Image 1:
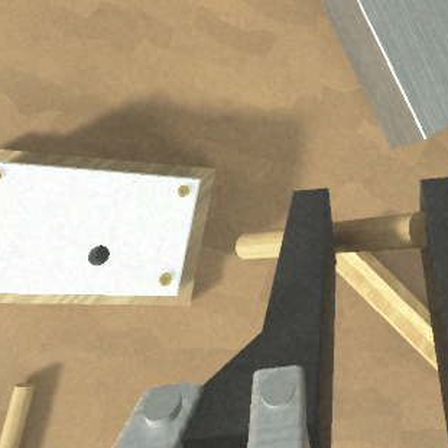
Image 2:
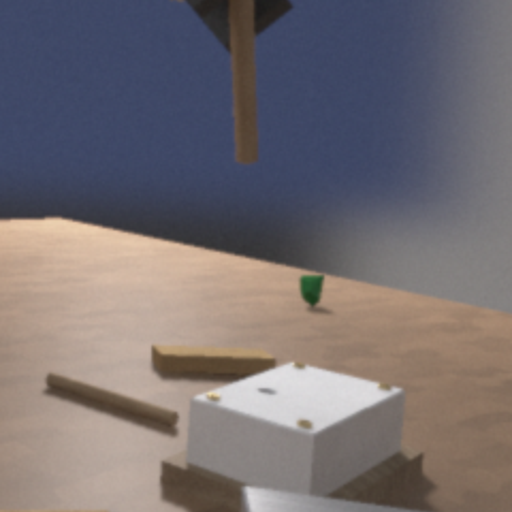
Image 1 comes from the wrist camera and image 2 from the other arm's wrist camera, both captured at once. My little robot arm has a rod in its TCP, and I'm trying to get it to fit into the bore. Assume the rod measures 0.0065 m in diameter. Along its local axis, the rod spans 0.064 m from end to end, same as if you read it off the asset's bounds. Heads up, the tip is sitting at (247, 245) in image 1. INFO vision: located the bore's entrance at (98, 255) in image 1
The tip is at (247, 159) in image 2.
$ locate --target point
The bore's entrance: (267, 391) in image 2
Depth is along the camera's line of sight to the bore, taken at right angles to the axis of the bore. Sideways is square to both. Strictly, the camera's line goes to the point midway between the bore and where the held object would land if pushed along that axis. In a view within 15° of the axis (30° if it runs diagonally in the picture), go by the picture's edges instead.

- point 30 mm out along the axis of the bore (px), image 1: (86, 261)
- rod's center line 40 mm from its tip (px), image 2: (242, 34)
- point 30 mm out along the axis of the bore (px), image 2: (273, 307)
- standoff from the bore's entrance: 83.1 mm
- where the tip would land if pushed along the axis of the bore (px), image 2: (228, 424)
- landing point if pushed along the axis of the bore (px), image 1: (225, 236)
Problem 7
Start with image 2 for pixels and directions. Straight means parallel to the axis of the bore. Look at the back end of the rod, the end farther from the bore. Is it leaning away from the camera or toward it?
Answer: Toward it
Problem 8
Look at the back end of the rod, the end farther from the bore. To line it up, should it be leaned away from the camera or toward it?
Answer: Away
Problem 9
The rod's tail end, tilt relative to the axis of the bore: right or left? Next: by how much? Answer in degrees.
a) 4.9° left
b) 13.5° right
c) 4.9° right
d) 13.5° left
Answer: a
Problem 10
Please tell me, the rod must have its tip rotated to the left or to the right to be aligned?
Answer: To the left.
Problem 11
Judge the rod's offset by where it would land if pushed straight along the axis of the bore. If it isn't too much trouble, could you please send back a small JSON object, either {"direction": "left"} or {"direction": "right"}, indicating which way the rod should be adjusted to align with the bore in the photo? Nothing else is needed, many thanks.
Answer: {"direction": "right"}
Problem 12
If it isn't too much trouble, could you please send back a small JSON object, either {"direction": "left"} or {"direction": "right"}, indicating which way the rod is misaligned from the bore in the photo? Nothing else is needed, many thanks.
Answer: {"direction": "left"}
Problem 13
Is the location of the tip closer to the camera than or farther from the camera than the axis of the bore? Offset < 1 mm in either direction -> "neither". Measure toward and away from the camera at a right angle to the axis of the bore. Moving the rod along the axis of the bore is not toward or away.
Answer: closer
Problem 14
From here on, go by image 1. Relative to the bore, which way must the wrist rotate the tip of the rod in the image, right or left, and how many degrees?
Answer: Right, 23.7 degrees
